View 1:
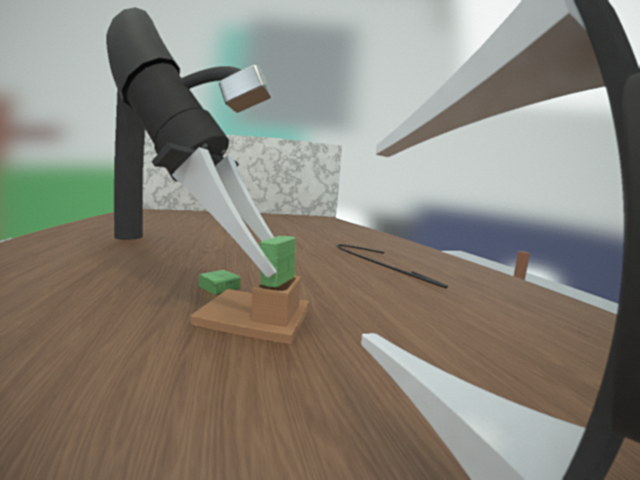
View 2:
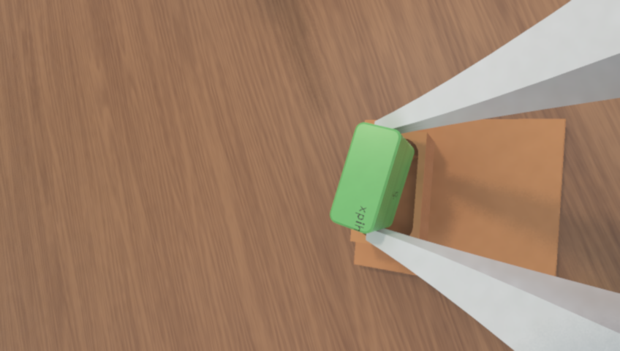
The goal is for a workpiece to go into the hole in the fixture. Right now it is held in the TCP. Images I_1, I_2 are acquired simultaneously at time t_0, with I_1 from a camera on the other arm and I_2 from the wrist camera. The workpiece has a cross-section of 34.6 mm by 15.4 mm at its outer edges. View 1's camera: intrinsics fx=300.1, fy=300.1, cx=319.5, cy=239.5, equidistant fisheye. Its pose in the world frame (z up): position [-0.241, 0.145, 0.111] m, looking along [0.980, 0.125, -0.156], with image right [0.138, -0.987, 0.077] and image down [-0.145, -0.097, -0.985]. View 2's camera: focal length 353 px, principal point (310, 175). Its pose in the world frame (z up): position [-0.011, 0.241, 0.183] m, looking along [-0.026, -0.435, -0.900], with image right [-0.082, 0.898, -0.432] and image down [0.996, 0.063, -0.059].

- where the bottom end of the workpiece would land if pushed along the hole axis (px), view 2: (386, 183)
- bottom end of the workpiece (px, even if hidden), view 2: (385, 182)
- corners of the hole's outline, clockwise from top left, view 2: (364, 137), (419, 138), (411, 243), (356, 235)
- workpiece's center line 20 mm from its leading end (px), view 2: (373, 179)
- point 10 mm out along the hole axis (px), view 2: (381, 187)

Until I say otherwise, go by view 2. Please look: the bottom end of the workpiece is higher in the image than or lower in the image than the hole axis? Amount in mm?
2 mm higher

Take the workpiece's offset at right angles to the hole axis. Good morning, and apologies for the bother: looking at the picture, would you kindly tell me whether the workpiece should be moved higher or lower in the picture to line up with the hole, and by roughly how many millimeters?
Lower, by 2 mm
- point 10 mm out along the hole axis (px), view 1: (278, 270)
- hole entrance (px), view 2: (387, 188)
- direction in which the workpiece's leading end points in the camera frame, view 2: [0.40, 0.08, 0.91]
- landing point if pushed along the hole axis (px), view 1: (278, 283)
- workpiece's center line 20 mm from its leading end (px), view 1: (278, 256)

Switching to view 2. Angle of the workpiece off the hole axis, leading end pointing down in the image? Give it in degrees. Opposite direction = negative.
1
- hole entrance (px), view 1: (278, 282)

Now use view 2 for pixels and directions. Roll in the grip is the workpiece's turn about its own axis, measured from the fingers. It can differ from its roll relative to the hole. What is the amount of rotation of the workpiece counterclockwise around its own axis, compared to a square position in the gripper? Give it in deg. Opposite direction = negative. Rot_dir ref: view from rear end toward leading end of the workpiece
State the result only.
-13

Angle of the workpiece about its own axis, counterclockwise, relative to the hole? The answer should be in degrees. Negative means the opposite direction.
-12
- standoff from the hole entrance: 2 mm
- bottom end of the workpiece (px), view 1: (278, 280)

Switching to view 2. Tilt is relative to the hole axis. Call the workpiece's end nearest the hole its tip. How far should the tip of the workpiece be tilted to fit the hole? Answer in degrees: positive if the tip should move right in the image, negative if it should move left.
+2°

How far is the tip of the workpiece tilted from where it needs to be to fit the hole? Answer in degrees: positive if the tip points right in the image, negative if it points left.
-2°
